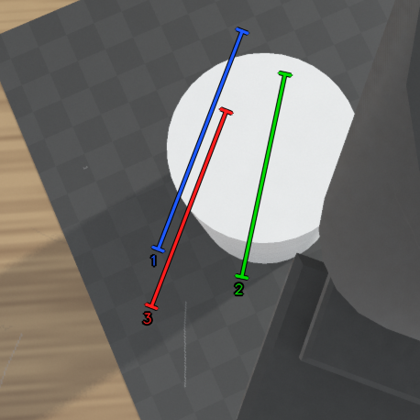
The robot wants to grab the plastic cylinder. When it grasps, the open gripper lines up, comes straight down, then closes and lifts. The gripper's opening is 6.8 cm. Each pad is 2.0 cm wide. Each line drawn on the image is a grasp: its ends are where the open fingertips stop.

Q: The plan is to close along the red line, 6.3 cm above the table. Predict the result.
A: A finger hits the plastic cylinder on the way in.
